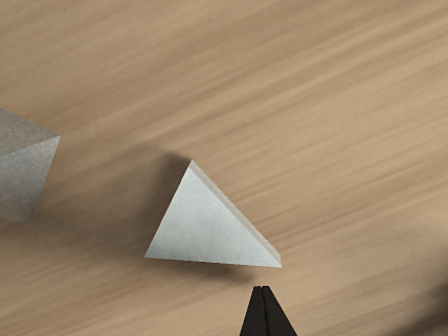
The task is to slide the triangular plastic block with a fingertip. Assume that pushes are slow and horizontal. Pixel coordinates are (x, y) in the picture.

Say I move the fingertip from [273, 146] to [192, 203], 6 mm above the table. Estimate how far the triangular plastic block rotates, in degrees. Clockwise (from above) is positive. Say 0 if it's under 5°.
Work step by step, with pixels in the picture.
In the picture, it goes mostly left.
The center of mass is at [206, 226].
The push's line passes above the center of mass.
Pushing left, above the center of mass, turns it counterclockwise.
Answer: -32
